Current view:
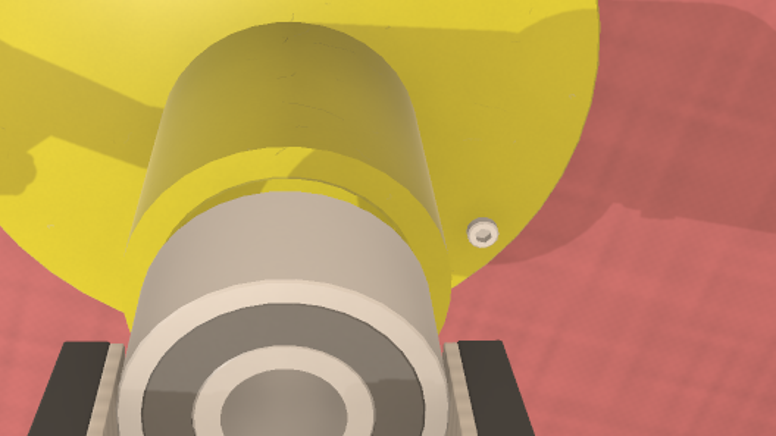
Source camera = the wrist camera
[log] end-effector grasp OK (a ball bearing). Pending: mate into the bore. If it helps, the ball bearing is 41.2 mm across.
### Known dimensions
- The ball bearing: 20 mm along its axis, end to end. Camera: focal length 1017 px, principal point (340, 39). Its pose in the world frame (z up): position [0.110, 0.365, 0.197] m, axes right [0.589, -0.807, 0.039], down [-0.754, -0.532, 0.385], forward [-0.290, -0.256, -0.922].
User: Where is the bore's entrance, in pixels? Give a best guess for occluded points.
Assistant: (287, 292)
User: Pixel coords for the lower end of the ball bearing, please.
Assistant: (285, 317)
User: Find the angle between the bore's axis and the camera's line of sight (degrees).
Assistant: 37 degrees
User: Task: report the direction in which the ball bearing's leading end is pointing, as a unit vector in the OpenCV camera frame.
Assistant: [-0.04, -0.39, 0.92]
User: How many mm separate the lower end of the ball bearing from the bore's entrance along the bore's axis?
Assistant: 21.5 mm
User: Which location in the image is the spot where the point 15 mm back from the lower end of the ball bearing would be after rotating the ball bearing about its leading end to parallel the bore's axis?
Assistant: (284, 392)
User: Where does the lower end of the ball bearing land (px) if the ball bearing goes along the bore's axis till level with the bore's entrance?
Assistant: (287, 231)
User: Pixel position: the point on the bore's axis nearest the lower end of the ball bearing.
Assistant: (285, 383)
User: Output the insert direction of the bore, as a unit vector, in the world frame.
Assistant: [0.00, 0.00, -1.00]
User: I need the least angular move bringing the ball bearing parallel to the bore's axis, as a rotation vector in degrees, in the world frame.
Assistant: [0, 0, 0]
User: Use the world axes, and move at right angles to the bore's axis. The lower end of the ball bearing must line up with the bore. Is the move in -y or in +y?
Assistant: -y
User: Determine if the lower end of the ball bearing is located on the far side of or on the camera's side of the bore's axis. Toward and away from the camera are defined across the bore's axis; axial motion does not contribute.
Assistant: camera's side
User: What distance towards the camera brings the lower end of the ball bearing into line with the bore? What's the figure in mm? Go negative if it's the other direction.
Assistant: -11.7
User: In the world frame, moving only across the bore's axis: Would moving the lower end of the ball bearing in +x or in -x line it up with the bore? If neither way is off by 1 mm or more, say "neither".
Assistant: -x
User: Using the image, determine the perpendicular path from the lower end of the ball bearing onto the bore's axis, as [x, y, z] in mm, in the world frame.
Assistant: [-9.6, -6.7, 0.0]
